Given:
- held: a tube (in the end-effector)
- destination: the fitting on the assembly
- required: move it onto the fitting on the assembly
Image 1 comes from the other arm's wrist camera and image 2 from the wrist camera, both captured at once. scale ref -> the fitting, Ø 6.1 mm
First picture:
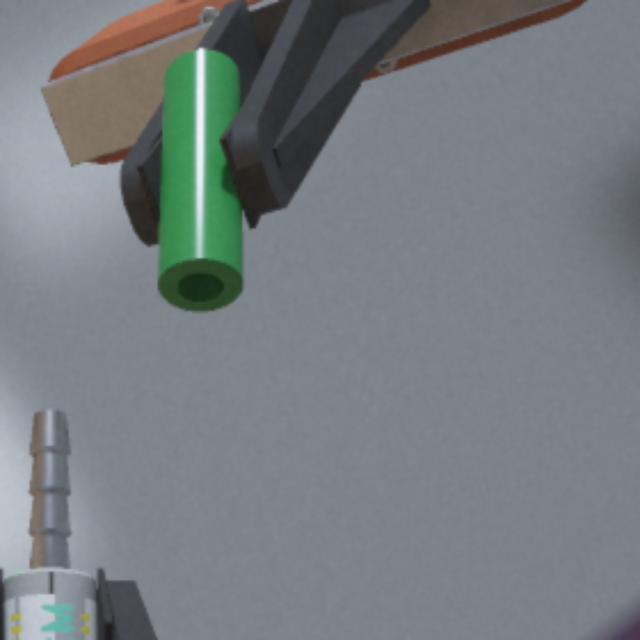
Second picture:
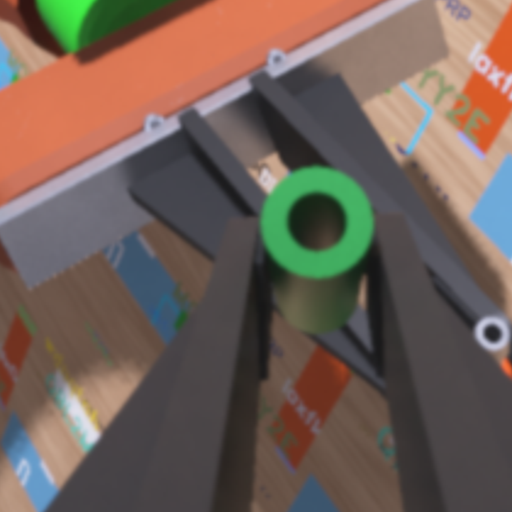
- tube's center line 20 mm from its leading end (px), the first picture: [200, 179]
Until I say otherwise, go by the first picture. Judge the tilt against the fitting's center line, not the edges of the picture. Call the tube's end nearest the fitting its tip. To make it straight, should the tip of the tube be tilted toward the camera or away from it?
The tip should be tilted 9° away from the camera.
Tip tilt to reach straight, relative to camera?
9° away from the camera.
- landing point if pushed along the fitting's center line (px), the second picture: [318, 320]
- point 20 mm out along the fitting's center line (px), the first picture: [50, 294]
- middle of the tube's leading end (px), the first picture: [200, 287]
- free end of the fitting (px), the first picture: [50, 415]
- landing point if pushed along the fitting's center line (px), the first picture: [205, 373]
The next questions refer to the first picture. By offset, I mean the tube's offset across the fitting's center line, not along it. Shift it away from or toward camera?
Away
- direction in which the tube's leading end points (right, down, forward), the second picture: [0.04, 0.39, 0.92]
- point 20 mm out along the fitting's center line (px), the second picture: [509, 285]
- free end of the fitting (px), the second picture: [492, 333]
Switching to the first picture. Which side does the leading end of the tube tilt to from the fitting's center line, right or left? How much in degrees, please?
4° left
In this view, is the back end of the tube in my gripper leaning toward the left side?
No
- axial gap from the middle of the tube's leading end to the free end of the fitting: 13.0 mm
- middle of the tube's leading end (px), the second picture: [317, 290]
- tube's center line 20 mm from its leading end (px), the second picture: [317, 261]
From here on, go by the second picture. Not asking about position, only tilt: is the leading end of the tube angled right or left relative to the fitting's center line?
left
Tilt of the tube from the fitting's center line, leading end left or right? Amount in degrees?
3° left
